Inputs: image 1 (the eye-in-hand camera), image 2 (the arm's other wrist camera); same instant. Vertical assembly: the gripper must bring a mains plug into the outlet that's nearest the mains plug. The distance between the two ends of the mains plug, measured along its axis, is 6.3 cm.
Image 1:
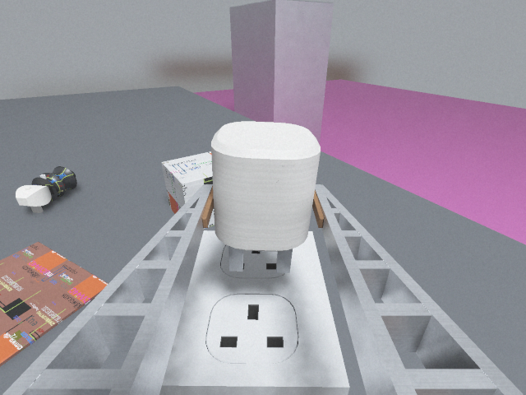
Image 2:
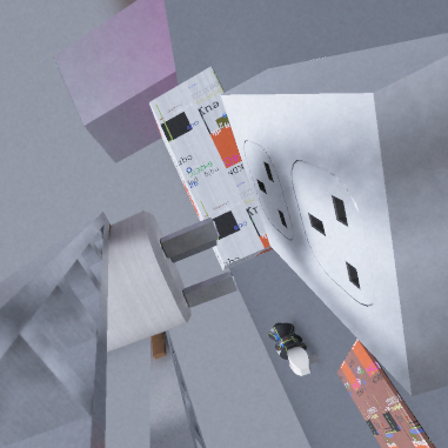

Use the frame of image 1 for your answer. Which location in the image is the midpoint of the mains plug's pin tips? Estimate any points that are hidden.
[259, 256]
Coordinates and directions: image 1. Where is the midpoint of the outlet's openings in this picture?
[252, 324]
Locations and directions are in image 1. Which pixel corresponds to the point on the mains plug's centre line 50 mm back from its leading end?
[264, 164]
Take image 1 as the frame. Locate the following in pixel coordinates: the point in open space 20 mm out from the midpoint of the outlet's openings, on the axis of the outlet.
[251, 296]
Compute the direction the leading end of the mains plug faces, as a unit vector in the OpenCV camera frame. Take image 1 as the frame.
[-0.05, 0.87, 0.49]
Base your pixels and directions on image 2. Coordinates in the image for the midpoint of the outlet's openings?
[328, 232]
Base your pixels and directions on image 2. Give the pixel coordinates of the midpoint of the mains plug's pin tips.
[219, 244]
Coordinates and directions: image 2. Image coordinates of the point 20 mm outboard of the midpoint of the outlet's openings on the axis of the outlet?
[264, 259]
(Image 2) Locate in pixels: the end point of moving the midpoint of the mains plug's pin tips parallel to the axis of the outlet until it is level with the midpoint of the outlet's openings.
[301, 206]
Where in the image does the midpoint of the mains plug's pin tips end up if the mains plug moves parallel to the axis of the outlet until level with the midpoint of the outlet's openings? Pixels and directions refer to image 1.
[260, 298]
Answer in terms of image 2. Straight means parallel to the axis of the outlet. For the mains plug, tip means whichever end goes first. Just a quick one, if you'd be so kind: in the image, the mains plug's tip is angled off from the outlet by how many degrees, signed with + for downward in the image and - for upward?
+2°
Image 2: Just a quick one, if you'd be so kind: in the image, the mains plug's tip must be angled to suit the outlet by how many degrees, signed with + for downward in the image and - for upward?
-2°
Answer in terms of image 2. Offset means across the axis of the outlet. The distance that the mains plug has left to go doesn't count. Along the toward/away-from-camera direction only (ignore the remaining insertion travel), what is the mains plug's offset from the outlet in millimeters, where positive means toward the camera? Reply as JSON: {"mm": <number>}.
{"mm": -12.6}
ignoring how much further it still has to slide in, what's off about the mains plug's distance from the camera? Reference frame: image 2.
it's too far
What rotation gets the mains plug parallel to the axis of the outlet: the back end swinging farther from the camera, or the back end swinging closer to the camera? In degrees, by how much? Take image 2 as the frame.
farther, 1°
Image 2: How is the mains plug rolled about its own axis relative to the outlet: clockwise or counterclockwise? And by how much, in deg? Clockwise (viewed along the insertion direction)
0°
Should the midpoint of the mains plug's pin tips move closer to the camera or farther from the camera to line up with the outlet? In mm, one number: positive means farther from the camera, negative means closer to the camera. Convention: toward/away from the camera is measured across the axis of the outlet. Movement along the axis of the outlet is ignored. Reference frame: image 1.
-16.3
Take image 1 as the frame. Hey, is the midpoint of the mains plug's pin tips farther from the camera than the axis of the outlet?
yes
